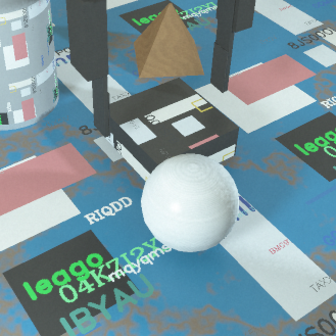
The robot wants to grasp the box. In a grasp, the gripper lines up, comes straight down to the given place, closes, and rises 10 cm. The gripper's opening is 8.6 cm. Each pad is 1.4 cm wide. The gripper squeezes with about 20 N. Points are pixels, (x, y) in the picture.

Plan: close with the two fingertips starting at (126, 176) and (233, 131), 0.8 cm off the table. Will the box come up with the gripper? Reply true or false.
true
